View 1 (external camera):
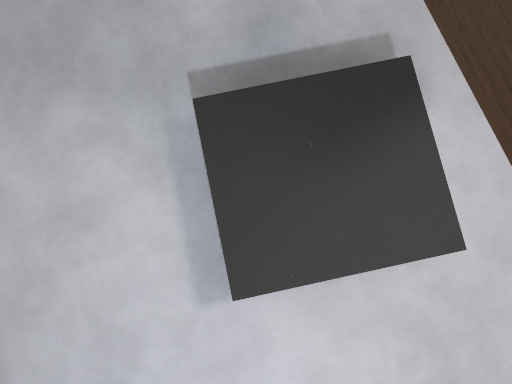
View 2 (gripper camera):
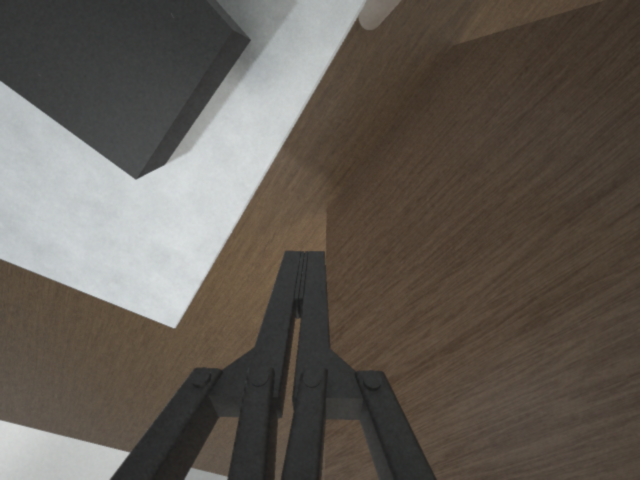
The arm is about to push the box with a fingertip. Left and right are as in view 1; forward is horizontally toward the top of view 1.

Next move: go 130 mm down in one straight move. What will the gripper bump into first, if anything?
Nothing
